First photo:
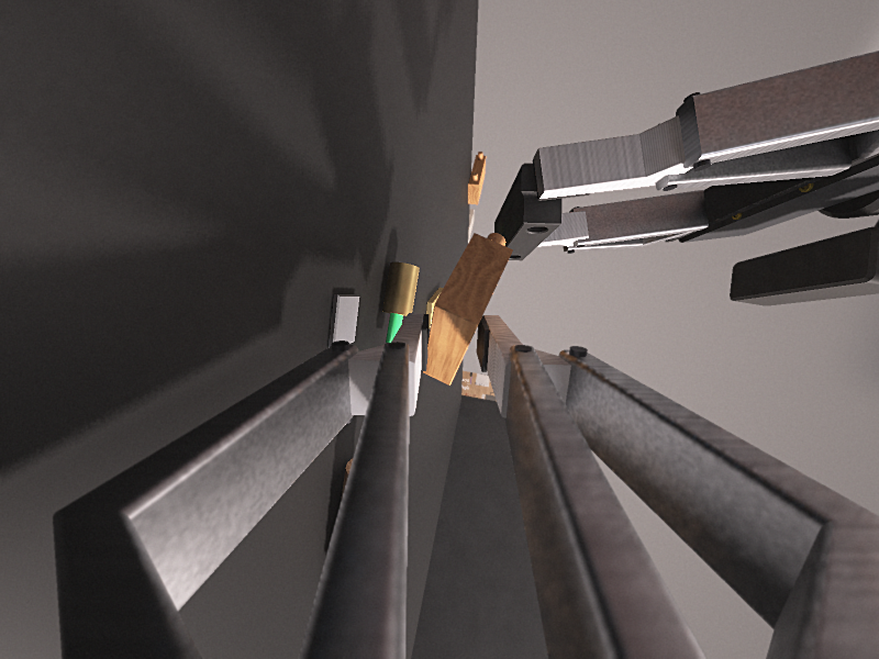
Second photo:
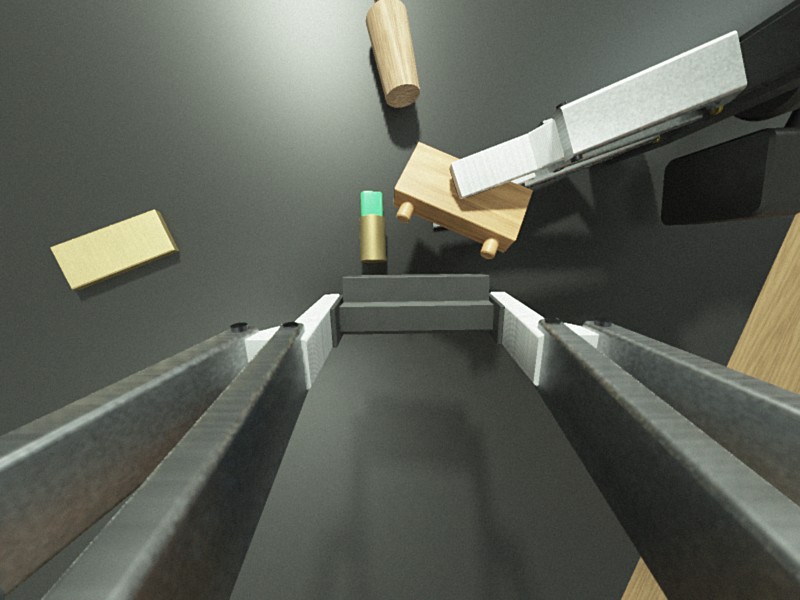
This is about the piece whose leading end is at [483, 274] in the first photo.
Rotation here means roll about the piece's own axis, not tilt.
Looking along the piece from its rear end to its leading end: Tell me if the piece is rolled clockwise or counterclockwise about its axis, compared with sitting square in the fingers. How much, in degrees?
clockwise, 6°

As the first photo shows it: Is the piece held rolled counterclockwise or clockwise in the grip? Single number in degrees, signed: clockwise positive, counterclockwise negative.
6

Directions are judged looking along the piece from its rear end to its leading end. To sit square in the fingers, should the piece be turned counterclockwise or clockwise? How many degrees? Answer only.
counterclockwise, 6°

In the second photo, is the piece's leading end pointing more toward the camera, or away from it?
toward
